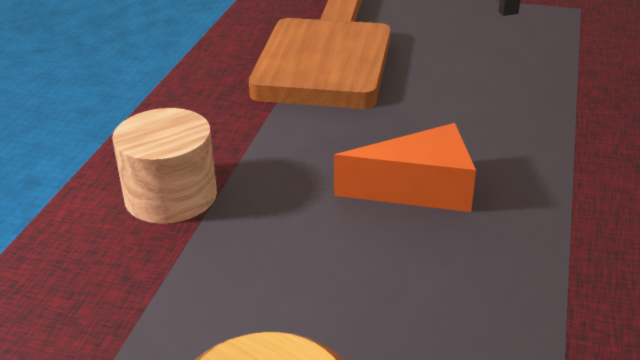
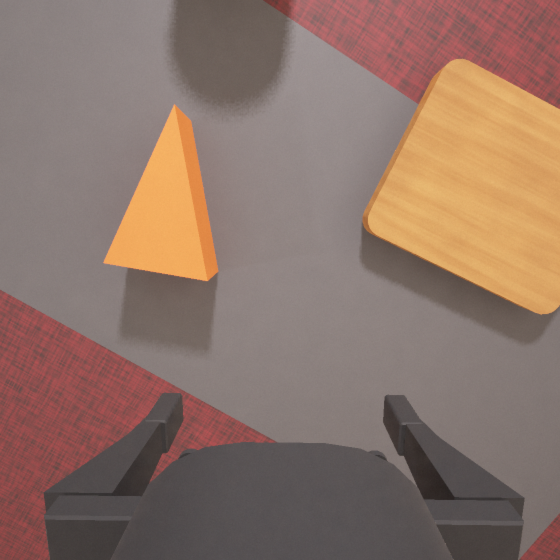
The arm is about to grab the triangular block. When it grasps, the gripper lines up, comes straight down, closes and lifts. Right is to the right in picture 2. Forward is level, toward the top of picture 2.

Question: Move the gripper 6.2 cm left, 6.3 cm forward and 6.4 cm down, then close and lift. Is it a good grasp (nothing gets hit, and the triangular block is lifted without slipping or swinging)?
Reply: No.

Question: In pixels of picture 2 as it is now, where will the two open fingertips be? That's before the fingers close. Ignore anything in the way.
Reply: (83, 214) and (223, 214)

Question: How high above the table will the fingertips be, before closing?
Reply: 3.8 cm

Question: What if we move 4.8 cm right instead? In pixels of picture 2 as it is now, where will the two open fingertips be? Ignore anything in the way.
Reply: (325, 407) and (527, 409)

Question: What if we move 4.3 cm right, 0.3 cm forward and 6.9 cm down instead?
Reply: (301, 332) and (431, 333)
